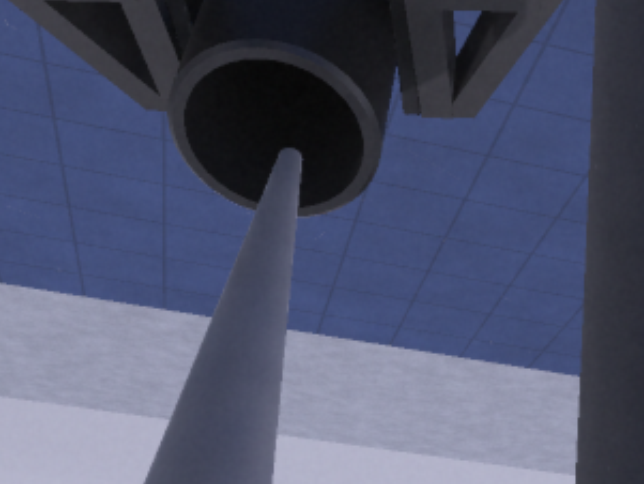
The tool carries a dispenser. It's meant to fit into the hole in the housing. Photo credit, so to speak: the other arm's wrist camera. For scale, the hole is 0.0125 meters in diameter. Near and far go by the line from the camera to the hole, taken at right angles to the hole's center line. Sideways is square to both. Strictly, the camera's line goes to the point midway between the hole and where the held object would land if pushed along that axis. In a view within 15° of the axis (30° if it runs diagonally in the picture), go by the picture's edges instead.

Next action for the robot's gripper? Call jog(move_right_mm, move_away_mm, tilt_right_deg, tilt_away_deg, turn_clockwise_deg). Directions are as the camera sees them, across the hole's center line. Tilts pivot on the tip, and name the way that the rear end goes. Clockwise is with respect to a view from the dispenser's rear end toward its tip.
jog(-1.4, -0.9, 0, 5, 0)
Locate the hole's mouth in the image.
[274, 137]
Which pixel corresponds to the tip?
[290, 157]
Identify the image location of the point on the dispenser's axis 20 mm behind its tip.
[246, 338]
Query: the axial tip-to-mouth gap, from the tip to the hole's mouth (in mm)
0.5
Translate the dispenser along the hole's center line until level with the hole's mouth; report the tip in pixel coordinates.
[291, 153]
